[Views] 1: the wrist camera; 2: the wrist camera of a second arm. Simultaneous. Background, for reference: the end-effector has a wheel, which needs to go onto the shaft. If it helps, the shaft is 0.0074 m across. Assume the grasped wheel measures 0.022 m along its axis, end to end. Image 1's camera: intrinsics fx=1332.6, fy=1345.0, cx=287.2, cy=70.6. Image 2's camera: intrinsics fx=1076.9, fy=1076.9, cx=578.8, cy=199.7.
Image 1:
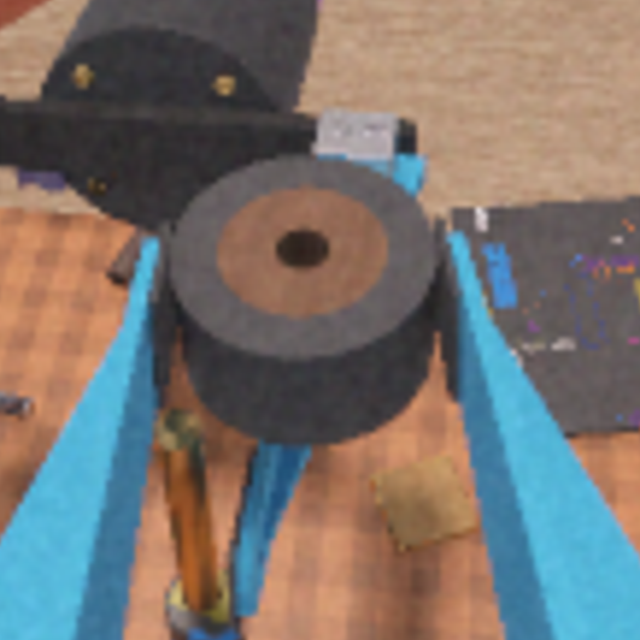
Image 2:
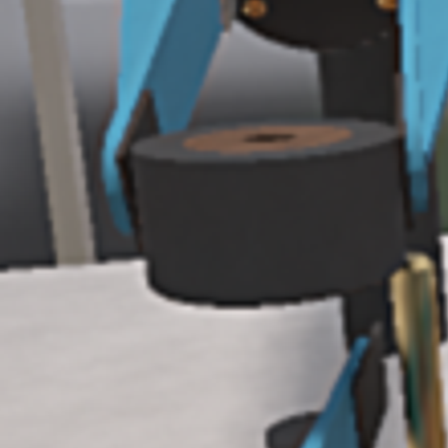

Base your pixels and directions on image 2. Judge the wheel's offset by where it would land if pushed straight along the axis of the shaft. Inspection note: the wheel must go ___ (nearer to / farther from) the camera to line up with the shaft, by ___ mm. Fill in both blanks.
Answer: Farther from, 11.0 mm

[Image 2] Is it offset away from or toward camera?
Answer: Toward

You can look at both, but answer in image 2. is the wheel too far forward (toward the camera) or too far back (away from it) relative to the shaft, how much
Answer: too far forward, 11.0 mm

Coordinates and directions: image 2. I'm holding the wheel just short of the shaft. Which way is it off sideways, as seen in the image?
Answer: Left.

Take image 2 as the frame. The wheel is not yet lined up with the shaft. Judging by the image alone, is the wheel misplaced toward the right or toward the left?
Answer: Toward the left

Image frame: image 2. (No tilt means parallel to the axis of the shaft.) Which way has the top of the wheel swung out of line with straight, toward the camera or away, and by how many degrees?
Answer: Toward the camera, 4°

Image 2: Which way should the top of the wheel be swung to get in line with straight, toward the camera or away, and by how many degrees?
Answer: Away from the camera, 4°

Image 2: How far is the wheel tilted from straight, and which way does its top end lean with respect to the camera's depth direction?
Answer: 4 degrees, top end toward the camera
